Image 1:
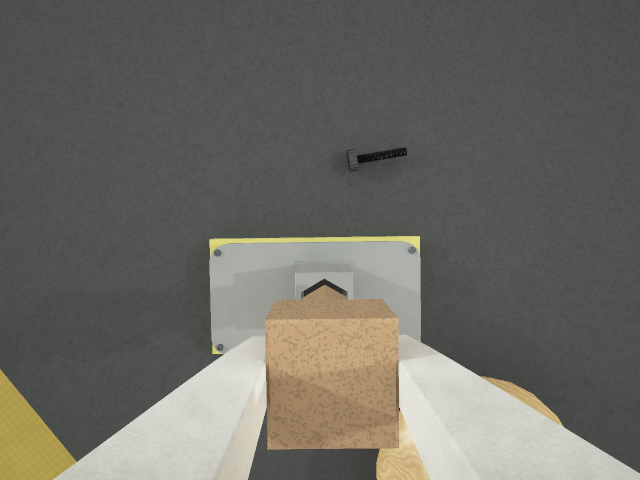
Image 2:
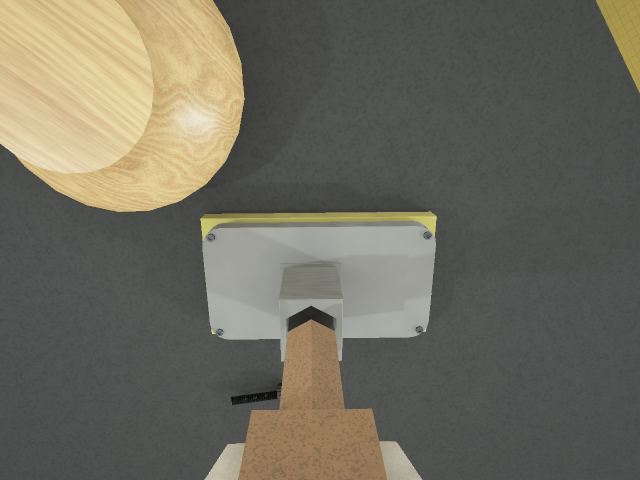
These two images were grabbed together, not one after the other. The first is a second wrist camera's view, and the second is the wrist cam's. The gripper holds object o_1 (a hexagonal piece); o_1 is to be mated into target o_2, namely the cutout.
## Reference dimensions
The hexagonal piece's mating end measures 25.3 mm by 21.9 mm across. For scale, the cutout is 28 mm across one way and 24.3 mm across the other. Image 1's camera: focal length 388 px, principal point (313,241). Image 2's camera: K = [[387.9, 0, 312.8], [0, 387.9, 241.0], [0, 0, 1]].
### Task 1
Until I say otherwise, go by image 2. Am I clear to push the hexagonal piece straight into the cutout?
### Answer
Yes. It's lined up and straight, so slide it straight in.
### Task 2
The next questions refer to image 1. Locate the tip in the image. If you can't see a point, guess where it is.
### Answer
(325,309)
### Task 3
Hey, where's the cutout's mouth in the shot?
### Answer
(324,305)
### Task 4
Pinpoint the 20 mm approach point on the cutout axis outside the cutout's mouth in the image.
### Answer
(325,314)
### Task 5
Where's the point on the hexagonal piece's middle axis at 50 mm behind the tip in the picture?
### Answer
(328,340)
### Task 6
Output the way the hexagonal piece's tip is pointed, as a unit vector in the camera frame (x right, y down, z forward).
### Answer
[0.01, -0.05, 1.00]
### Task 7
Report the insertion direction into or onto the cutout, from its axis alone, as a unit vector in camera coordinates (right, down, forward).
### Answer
[0.01, -0.05, 1.00]
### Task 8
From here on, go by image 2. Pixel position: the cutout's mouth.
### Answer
(311,331)
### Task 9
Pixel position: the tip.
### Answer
(311,342)
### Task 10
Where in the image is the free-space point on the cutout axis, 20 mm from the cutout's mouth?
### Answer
(311,355)
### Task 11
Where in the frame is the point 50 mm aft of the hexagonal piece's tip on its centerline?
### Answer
(312,423)
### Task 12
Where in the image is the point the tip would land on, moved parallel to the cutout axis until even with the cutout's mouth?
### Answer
(311,331)
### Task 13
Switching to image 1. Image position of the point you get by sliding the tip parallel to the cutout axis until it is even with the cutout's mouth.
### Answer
(324,305)
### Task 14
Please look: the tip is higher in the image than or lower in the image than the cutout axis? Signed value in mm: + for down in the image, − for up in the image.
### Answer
0.0
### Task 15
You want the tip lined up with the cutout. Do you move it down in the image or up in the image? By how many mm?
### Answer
0.0 mm
